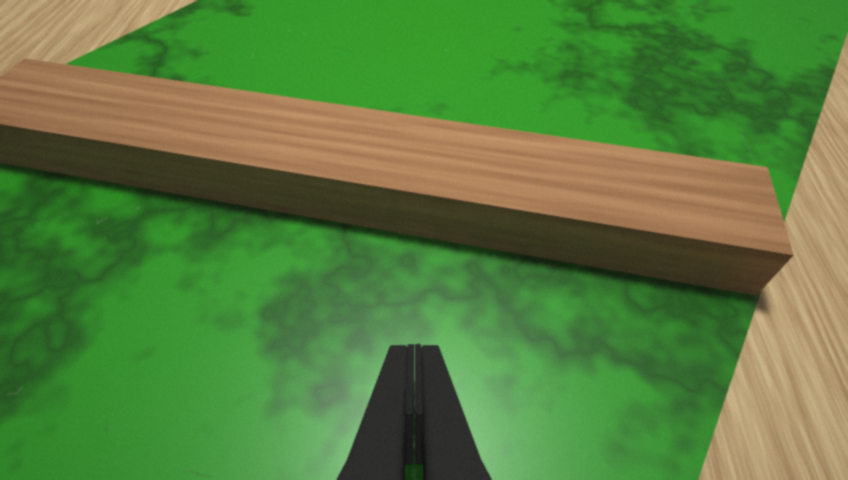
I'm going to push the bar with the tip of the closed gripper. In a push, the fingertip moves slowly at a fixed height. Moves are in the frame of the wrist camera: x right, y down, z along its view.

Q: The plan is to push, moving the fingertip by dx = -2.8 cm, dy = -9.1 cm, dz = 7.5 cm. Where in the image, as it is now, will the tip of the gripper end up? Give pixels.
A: [349, 96]

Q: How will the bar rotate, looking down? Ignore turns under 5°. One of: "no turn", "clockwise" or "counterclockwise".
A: counterclockwise

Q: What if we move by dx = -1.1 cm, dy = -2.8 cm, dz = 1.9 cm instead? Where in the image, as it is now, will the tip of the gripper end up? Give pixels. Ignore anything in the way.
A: [378, 257]
